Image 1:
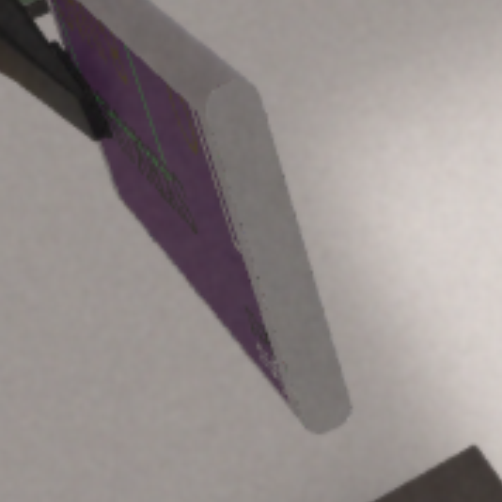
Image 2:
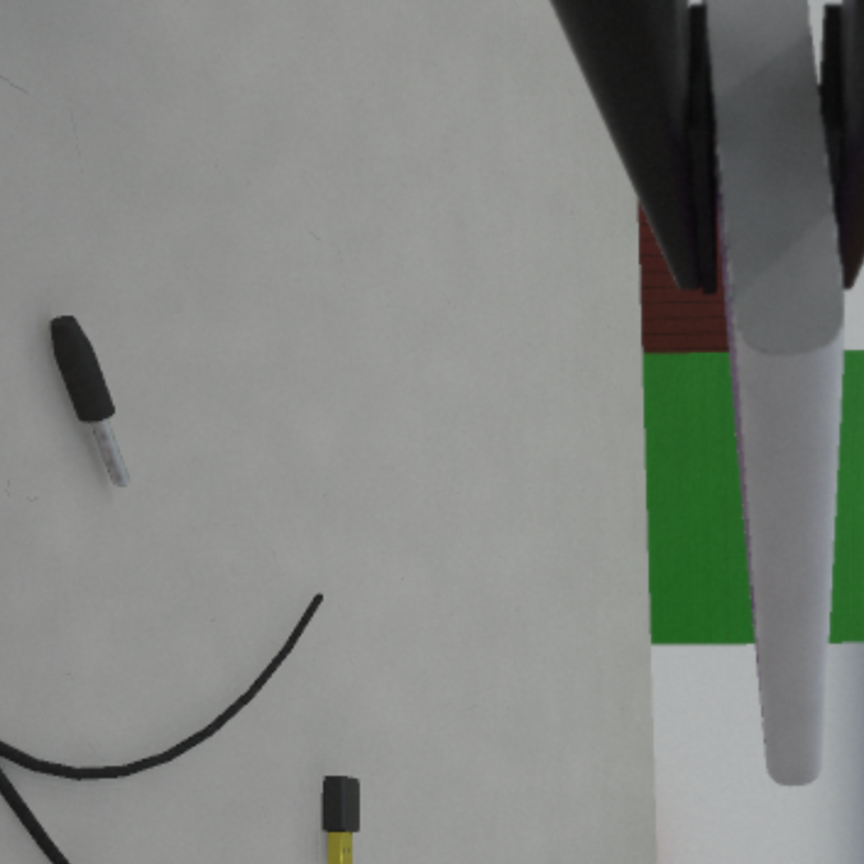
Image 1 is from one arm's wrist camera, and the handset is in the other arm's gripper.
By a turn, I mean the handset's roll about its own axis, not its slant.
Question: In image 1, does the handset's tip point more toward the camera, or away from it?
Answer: Toward
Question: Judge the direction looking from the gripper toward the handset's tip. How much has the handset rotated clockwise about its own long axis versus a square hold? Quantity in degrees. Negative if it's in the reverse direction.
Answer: -5.0
